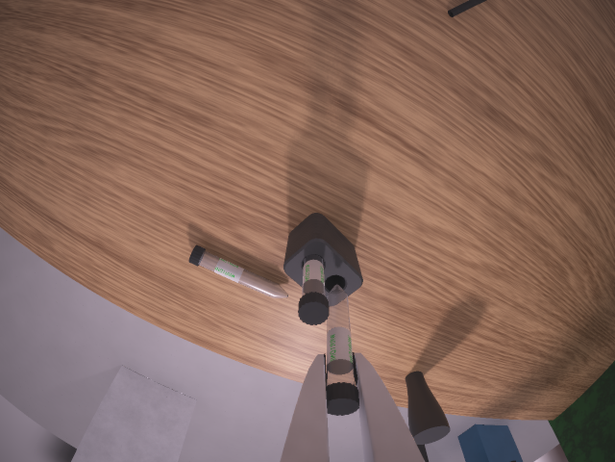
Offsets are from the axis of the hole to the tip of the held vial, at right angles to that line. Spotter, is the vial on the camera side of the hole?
Yes

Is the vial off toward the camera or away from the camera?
toward the camera

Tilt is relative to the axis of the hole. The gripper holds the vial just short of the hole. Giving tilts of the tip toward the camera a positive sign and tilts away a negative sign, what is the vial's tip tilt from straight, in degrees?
+2°

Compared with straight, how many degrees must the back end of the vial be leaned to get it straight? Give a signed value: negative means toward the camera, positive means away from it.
-2°

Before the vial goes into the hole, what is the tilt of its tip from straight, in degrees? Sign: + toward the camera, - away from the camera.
+2°

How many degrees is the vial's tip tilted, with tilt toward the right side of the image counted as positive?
3°
